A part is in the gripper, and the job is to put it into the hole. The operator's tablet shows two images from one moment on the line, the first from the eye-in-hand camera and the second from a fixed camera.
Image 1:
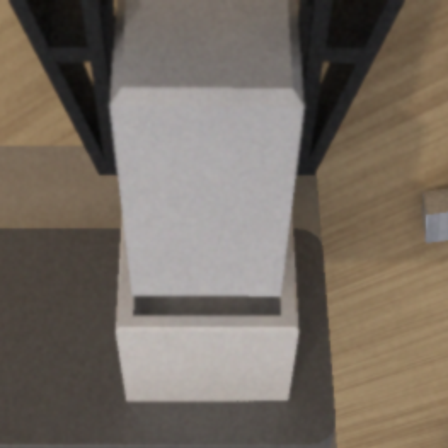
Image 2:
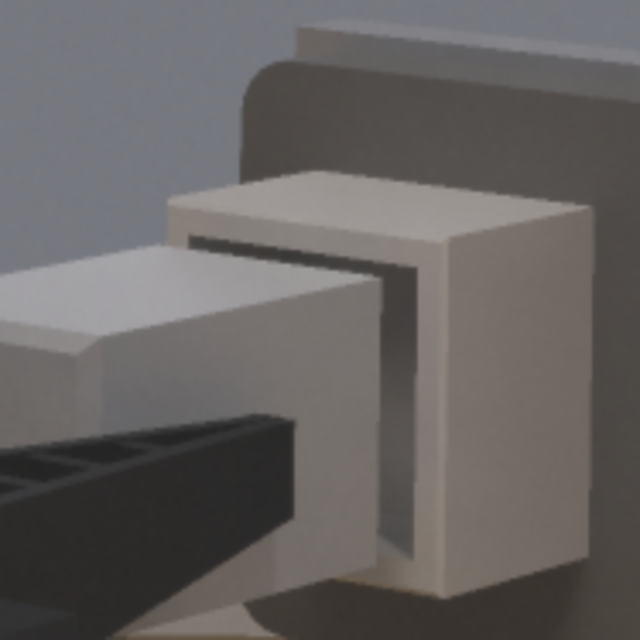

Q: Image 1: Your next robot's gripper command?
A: It's lined up and straight, so guide it straight in.
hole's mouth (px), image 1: (207, 258)
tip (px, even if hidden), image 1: (206, 244)
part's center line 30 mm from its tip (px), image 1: (206, 46)
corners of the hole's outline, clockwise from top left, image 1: (137, 203), (276, 204), (281, 315), (133, 315)
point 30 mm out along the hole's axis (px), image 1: (207, 69)
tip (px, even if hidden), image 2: (276, 400)
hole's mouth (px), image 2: (299, 395)
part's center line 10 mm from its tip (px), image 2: (185, 421)
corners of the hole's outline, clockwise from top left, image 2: (188, 234), (418, 267), (413, 561), (184, 520)
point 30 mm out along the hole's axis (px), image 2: (19, 461)
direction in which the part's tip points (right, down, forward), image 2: [0.60, 0.00, 0.80]
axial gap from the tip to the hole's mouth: 2.8 mm
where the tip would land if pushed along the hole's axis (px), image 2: (300, 394)
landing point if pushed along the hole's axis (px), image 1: (206, 258)
